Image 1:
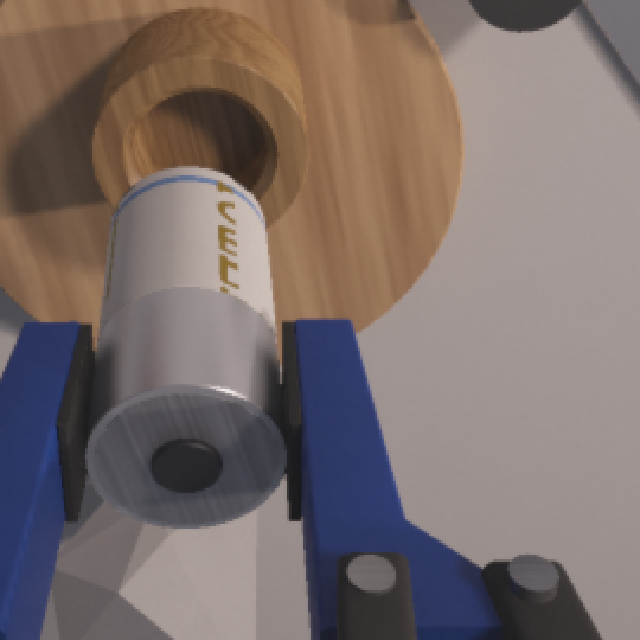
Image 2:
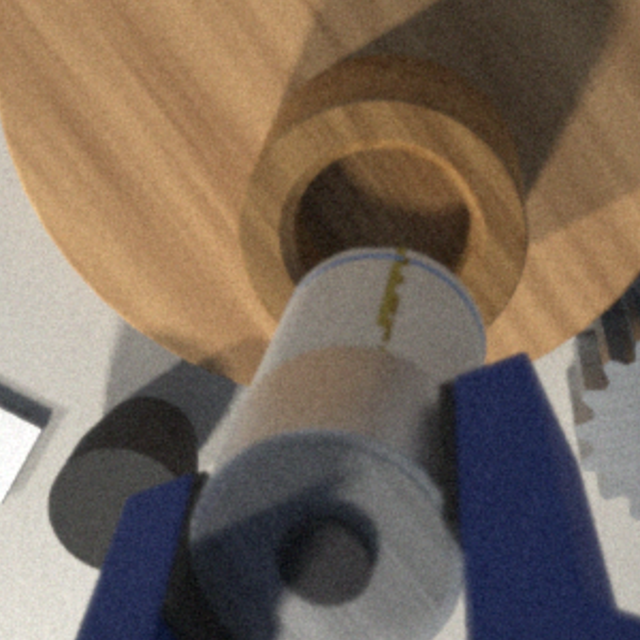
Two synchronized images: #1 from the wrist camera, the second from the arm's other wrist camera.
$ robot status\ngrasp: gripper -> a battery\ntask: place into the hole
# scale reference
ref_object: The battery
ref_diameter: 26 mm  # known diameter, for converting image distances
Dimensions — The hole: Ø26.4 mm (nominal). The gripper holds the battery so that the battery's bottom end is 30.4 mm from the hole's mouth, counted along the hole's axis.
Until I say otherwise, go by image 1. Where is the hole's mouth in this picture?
(199, 157)
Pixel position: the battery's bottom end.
(188, 231)
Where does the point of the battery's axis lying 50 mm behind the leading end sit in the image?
(186, 462)
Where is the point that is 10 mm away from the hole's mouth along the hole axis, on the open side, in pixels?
(197, 182)
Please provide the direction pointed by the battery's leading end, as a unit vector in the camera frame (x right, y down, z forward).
[-0.02, -0.50, 0.87]
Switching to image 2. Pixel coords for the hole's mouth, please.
(382, 238)
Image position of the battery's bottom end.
(383, 341)
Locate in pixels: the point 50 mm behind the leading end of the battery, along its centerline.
(326, 557)
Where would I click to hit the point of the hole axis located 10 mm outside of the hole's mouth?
(378, 264)
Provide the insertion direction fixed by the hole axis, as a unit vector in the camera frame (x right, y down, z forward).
[0.05, -0.31, 0.95]
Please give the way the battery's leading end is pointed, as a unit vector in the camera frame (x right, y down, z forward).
[0.11, -0.27, 0.96]
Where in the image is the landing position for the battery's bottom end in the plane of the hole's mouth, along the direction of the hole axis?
(394, 251)
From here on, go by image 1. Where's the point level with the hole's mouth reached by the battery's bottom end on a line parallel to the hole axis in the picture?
(195, 145)
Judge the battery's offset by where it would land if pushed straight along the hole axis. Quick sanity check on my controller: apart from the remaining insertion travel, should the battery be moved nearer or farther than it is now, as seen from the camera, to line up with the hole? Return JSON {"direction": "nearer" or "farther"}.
{"direction": "farther"}
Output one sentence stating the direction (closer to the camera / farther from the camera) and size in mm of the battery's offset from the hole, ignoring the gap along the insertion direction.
The battery is 2.4 mm closer to the camera.
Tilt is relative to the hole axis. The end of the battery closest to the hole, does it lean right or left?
It leans left.
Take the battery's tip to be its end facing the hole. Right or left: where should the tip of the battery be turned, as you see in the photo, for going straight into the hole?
right
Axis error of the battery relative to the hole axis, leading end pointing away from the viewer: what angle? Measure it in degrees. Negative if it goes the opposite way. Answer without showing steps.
-3
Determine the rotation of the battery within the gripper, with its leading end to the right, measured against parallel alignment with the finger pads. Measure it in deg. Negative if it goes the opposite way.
-2
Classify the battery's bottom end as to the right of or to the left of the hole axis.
Left
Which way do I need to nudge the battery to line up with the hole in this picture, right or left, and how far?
Right, 1.1 mm
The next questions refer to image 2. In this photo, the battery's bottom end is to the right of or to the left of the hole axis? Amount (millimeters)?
Right, 2.0 mm
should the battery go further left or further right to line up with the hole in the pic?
further left
